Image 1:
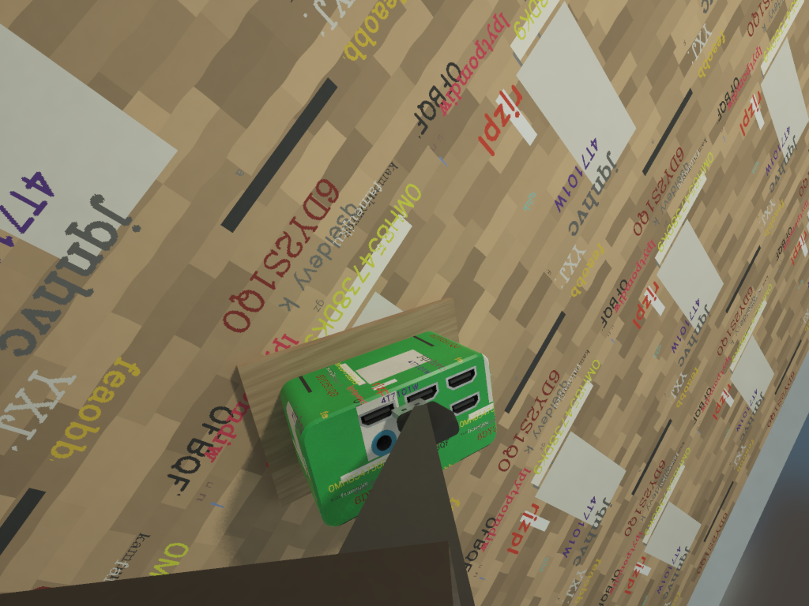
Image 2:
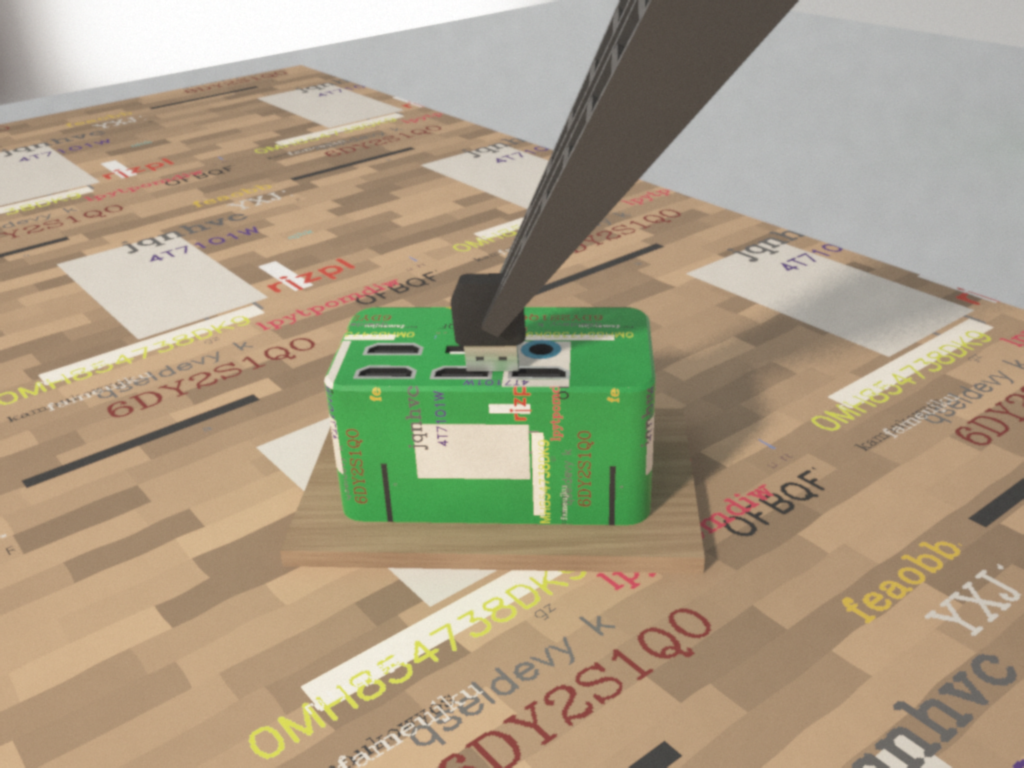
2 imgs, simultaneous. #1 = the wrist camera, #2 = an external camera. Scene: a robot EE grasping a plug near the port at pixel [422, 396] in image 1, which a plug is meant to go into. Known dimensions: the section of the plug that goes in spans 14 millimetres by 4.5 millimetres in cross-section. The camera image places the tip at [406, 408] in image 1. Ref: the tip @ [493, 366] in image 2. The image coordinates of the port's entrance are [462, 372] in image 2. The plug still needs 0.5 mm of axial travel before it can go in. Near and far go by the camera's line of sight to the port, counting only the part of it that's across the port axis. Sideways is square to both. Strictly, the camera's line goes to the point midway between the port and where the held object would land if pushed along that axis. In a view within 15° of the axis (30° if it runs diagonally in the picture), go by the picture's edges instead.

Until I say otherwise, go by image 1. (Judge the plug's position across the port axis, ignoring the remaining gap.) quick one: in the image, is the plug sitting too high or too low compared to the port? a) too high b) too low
b

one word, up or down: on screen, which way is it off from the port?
down

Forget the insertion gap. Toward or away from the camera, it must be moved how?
Away from the camera

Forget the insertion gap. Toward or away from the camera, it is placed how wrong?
Too much toward the camera

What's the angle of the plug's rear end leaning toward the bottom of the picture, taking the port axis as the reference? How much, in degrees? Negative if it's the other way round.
-4

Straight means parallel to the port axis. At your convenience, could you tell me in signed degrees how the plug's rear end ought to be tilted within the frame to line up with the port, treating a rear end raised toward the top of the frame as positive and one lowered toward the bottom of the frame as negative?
-4°
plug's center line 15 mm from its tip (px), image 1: [425, 421]
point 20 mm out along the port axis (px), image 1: [448, 416]
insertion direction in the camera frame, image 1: [-0.46, -0.17, 0.87]
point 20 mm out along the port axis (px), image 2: [457, 305]
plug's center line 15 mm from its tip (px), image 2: [488, 320]
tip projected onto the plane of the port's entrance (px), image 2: [493, 368]
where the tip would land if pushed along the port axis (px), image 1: [406, 408]

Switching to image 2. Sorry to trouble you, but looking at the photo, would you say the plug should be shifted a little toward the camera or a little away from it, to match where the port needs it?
toward

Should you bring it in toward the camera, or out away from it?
In toward the camera

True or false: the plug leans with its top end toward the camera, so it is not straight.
True

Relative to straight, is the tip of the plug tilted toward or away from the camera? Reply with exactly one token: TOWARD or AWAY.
AWAY
